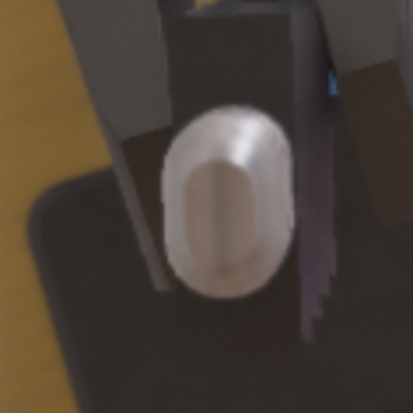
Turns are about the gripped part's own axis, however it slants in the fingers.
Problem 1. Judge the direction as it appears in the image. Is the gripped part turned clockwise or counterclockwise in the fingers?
clockwise
